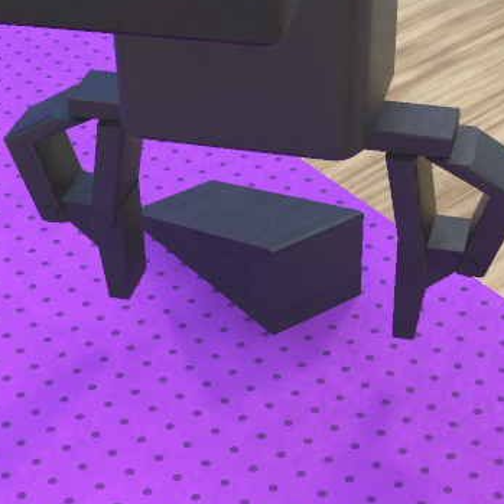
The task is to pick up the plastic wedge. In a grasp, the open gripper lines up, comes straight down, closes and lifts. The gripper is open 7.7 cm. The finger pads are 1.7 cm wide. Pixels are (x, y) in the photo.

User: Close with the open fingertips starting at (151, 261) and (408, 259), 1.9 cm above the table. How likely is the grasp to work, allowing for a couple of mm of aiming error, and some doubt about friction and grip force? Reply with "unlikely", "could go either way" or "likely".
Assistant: could go either way
